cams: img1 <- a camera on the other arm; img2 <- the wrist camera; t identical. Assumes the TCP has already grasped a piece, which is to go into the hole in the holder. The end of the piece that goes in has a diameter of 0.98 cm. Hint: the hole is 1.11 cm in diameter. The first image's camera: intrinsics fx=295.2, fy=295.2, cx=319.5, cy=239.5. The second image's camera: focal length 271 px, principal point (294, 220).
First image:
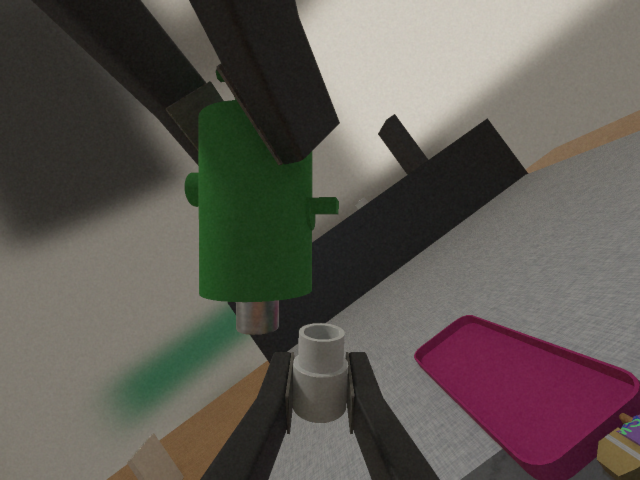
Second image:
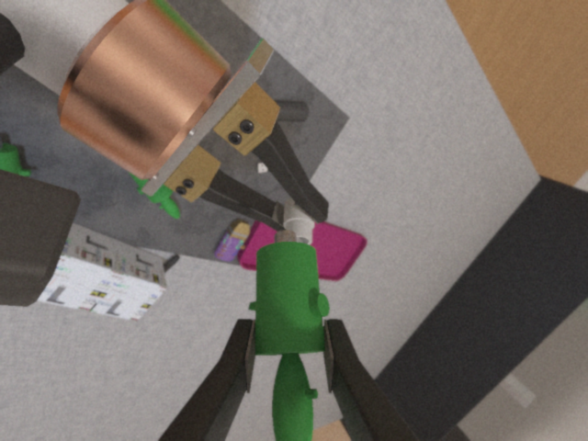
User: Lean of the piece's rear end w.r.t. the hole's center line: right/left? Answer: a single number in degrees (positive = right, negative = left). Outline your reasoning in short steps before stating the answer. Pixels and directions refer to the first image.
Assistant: Tip at (257, 328)
30 mm back along its center line: (257, 197)
If it were straight, that would be at (259, 196)
The difference has a component of 3.5 px left
At about 4.51 px/mm, that's 3.5 / 4.51 = 0.8 mm
Its rear end leans asin(0.8 / 30) = 2° that way, so its tip points right
=> -2
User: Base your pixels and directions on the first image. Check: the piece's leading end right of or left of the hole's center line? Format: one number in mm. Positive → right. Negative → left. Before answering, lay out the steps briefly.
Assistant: Tip at (257, 328), hole at (321, 331)
Gap along the axis ≈ 10.0 mm
Pushed straight in, it lands at (257, 369)
Its miss has a component of 62.3 px left
Scale that way ≈ 3.69 px/mm
Offset = 62.3 / 3.69 = 16.9 mm
=> -16.9
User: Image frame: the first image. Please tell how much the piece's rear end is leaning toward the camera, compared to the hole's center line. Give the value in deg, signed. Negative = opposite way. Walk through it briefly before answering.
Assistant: If it were straight, the piece would be seen about 68° from end-on
It's seen about 73° from end-on
Its rear end leans 73 - 68 = 5° away from the camera, so its tip points toward the camera
=> -5
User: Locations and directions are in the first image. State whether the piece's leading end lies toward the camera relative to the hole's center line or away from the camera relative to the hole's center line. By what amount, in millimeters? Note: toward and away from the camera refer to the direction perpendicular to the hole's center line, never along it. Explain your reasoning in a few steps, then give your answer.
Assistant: The first image: tip at (257, 328), hole at (321, 331)
The second image: tip at (285, 234), hole at (298, 241)
Let g be the gap along the axis, d the offset away from the first image's camera, and s the offset to the right in the first image
s ≈ -16.9 mm
In the first image it looks 0.2 mm out along the axis: 0.92 g + 0.38 d + 0.04 s = 0.2
In the second image it looks -5.7 mm across the axis (right is positive): 0.76 d - 0.65 s = -5.7
Solving: g = 10.0 mm, d = -22.0 mm
=> 22.0 mm toward
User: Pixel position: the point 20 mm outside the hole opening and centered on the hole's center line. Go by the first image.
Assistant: (324, 268)
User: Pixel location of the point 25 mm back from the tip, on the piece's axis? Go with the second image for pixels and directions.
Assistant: (287, 292)
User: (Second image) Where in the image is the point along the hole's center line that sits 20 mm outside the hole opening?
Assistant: (297, 277)
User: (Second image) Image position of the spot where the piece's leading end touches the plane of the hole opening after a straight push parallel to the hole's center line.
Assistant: (286, 215)
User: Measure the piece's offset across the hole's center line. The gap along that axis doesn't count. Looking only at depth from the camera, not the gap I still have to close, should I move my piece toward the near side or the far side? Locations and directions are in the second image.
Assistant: Toward the far side.
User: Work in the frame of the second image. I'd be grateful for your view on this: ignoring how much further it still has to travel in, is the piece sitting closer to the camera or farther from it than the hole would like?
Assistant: closer
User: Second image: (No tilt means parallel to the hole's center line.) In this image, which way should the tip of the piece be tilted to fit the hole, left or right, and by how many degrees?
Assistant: Right, 5 degrees
